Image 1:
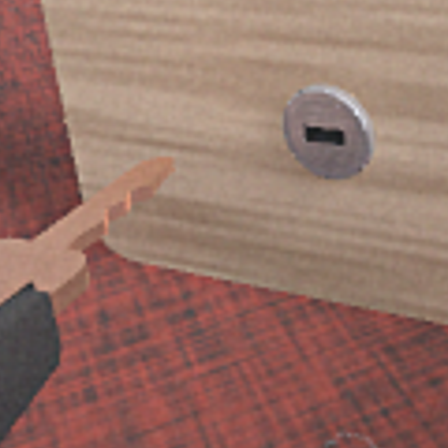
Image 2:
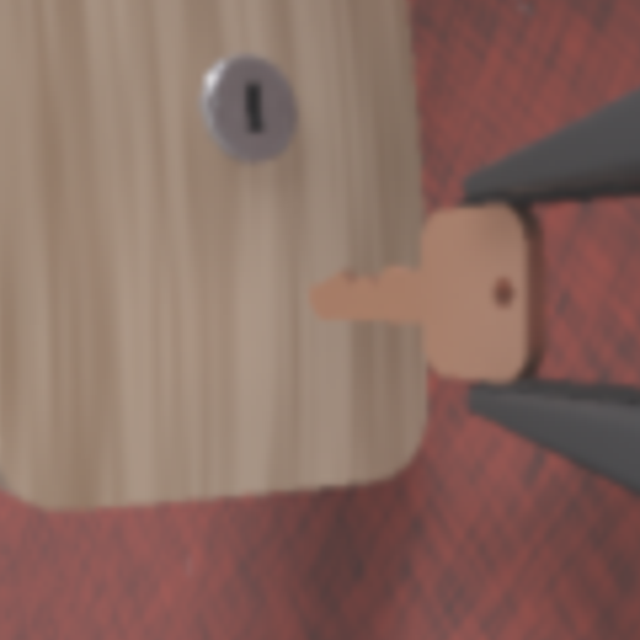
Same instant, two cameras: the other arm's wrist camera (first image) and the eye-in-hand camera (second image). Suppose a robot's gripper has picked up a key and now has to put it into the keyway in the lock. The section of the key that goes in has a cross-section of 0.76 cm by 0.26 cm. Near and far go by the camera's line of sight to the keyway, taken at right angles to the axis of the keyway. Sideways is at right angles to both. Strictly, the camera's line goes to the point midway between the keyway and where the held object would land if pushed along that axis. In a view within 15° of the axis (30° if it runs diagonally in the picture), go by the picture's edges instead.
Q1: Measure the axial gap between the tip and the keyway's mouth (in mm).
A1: 6.4 mm
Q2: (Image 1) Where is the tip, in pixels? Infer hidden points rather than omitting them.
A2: [168, 163]
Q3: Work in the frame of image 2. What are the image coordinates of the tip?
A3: [315, 293]
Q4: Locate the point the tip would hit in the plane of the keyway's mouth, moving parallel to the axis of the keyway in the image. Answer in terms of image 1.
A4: [190, 147]
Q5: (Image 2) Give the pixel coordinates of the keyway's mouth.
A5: [253, 107]
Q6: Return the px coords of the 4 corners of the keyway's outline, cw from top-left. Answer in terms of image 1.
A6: [303, 125], [344, 130], [346, 146], [305, 140]
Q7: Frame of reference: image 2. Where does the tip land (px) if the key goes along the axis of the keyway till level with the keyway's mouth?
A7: [293, 293]
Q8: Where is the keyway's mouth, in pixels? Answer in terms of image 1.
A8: [324, 135]
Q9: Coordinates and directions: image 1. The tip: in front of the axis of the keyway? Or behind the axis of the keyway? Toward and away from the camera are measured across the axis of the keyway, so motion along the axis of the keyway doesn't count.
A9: behind
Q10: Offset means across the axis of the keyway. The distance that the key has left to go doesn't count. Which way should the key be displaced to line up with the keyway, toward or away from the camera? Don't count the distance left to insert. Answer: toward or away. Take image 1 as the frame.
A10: toward
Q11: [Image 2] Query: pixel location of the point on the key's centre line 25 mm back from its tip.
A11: [410, 293]
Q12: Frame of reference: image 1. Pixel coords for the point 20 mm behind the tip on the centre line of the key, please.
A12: [92, 220]
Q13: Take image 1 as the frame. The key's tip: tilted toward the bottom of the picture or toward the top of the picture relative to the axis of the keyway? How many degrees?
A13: 0.0°
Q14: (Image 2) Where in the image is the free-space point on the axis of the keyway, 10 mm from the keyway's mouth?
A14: [286, 98]
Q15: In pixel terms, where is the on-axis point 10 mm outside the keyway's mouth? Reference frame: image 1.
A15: [294, 163]
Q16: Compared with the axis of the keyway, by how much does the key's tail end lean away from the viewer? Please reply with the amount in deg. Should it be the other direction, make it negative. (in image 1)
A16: 0.0
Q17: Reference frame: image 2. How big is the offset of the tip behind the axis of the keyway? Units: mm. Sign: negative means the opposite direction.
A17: 2.5
